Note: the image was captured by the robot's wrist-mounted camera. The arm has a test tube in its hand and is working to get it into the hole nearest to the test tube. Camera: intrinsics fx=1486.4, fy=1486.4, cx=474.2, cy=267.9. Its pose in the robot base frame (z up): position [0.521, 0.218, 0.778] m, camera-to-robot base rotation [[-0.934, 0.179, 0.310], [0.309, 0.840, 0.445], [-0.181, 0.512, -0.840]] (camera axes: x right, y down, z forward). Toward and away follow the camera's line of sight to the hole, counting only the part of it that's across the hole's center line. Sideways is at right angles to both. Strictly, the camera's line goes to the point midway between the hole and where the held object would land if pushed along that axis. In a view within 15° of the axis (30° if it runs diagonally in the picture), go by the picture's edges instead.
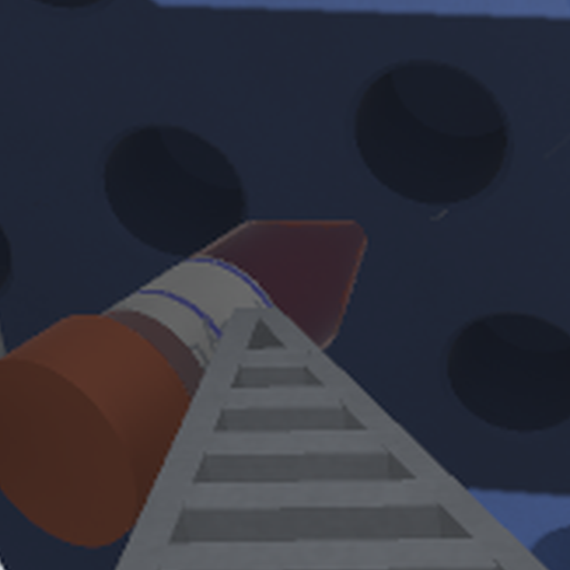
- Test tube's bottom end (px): [352, 236]
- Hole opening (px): [428, 139]
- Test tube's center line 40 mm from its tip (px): [68, 442]
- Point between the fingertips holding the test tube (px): [123, 354]
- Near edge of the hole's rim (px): [459, 76]
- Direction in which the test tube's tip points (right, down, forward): [0.48, -0.41, 0.78]
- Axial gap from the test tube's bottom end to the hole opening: 22.4 mm
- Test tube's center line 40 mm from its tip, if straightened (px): [217, 501]
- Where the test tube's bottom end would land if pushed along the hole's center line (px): [403, 135]
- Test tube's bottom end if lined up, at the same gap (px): [380, 241]
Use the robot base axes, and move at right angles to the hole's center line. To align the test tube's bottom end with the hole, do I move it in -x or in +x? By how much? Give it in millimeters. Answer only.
-x, 2.6 mm
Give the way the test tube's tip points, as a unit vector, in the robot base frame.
[-0.28, 0.15, -0.95]
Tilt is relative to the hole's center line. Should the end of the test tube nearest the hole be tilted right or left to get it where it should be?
left
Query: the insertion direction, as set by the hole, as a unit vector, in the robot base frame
[0.00, 0.00, -1.00]
